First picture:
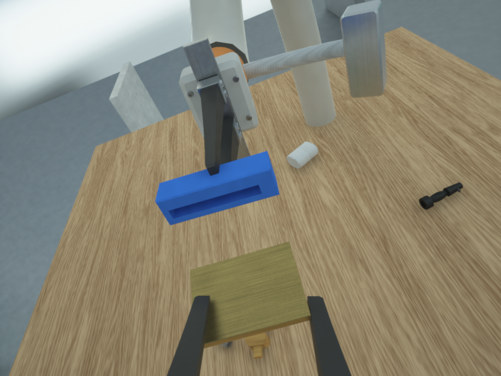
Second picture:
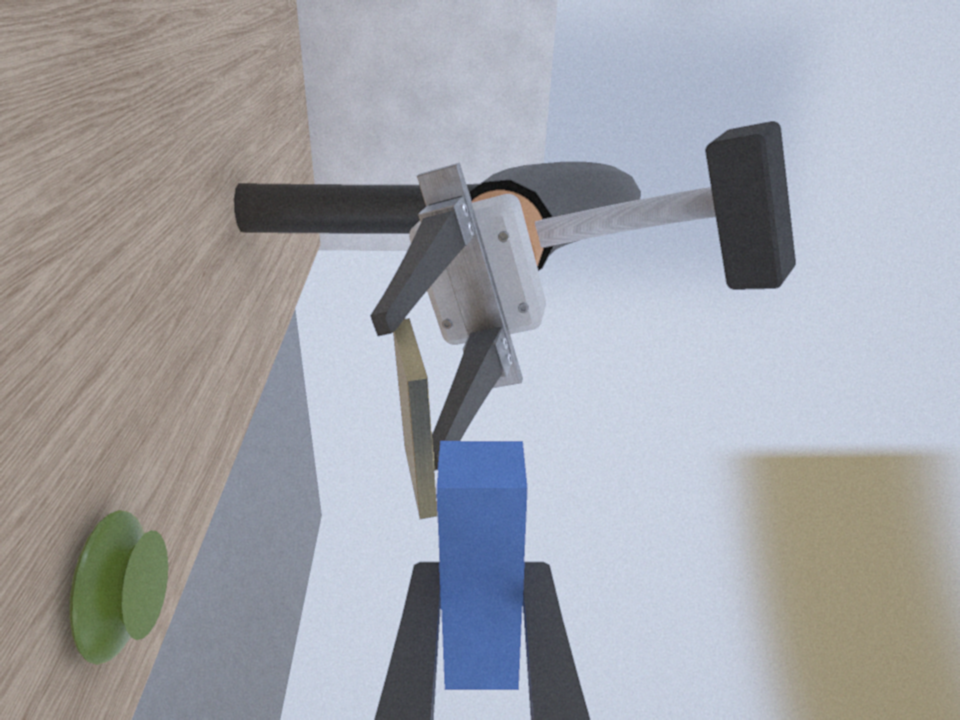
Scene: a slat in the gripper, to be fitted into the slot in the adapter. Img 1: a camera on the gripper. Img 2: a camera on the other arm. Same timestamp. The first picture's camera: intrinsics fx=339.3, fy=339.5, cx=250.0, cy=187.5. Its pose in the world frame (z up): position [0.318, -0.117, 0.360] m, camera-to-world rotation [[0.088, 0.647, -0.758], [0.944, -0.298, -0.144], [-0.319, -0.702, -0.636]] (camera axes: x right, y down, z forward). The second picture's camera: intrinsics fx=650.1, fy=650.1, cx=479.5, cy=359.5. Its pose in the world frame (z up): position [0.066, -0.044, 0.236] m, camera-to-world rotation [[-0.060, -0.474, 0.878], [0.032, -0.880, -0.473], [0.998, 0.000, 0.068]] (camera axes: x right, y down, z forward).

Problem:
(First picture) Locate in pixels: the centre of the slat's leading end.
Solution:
x=240, y=258

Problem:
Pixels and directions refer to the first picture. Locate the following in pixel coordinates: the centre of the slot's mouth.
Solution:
x=214, y=202

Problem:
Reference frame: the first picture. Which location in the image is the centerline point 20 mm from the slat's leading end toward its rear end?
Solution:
x=247, y=297

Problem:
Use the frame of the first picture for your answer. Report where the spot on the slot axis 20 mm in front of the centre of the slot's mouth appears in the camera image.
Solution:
x=214, y=228

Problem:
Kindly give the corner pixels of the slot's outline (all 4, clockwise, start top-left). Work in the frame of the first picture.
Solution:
x=168, y=210, x=258, y=184, x=261, y=193, x=173, y=218

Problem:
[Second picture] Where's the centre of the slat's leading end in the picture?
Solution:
x=423, y=453

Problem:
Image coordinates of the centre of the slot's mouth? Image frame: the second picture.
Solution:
x=475, y=551

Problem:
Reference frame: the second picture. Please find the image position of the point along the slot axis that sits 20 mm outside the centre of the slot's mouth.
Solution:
x=475, y=498

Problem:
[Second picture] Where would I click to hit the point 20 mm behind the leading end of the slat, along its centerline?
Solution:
x=413, y=413

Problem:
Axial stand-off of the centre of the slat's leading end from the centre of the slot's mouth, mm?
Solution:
29 mm

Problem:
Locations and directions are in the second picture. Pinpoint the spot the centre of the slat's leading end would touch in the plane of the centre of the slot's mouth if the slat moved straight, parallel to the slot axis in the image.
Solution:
x=414, y=526

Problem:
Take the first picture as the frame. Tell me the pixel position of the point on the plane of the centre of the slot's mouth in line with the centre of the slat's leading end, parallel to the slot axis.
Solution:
x=238, y=217

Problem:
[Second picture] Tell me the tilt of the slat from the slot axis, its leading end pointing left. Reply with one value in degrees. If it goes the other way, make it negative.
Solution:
-13

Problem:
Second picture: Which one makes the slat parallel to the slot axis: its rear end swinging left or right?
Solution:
right

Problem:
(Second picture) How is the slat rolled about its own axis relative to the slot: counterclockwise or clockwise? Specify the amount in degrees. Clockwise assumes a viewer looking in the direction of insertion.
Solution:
1° clockwise

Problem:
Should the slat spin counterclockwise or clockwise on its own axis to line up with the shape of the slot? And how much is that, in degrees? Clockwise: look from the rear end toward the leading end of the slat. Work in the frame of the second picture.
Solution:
1° counterclockwise

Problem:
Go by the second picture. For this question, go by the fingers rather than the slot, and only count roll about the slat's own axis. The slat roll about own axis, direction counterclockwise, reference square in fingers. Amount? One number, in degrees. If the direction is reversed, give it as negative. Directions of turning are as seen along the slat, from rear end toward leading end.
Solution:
13

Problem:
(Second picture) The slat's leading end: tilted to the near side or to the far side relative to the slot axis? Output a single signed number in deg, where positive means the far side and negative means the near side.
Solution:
1

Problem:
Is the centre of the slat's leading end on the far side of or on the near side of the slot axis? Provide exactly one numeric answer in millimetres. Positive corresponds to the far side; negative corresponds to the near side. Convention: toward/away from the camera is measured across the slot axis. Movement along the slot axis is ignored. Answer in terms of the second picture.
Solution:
-7

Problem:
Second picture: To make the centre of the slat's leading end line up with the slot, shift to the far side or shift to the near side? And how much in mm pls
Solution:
7 mm to the far side

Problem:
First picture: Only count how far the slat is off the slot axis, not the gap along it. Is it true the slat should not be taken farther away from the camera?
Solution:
Yes
